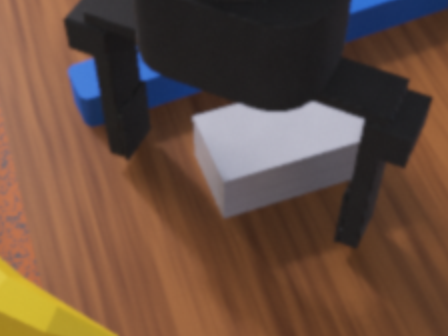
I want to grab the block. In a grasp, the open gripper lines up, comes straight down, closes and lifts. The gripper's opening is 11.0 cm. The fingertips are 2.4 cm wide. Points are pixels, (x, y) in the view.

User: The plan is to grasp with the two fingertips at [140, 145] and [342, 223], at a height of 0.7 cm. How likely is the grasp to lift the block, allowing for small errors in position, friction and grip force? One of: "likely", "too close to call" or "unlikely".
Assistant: too close to call
